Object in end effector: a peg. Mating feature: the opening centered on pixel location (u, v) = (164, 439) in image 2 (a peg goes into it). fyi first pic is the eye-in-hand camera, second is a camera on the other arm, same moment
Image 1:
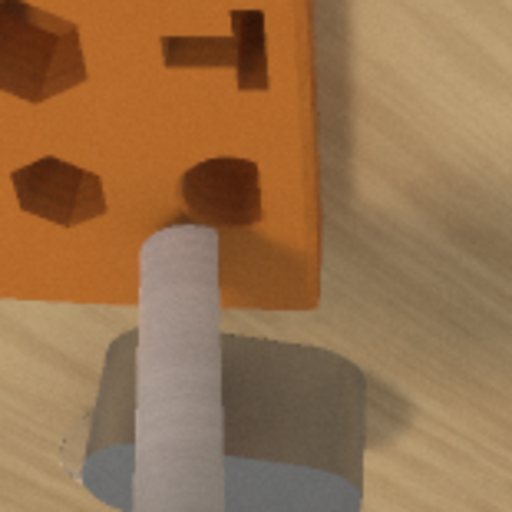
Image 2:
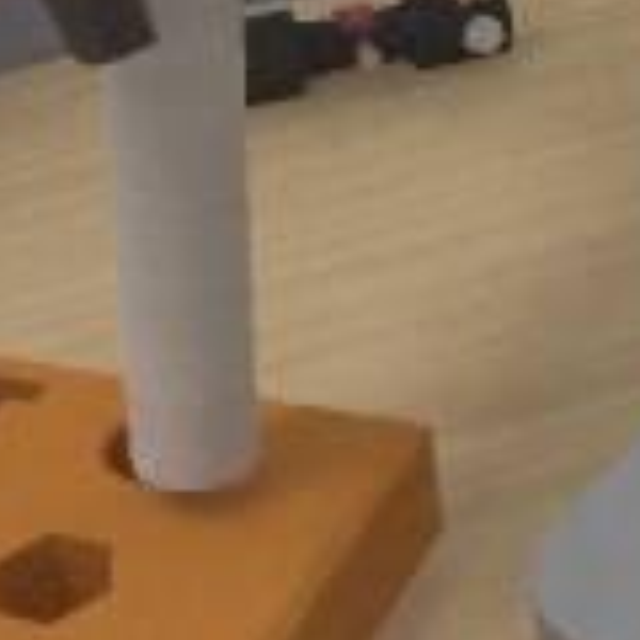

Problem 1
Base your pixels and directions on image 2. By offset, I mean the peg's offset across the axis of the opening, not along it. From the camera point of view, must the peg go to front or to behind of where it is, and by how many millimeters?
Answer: To behind, 10 mm
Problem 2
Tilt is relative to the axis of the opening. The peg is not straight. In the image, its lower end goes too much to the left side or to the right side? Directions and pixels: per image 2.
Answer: left
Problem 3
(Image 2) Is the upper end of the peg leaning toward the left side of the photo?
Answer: No
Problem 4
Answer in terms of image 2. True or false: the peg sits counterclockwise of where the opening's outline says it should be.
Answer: False.
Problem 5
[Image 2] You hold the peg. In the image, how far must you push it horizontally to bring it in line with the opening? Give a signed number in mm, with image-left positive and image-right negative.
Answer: +3 mm
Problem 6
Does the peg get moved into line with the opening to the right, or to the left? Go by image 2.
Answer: left
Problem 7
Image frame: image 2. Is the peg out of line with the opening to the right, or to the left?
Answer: right
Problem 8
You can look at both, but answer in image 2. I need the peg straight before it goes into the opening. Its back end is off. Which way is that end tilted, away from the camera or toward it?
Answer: Away from the camera.
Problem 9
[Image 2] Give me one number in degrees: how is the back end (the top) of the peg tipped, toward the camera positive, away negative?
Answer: -3°
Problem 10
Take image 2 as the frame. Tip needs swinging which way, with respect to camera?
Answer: Away from the camera.
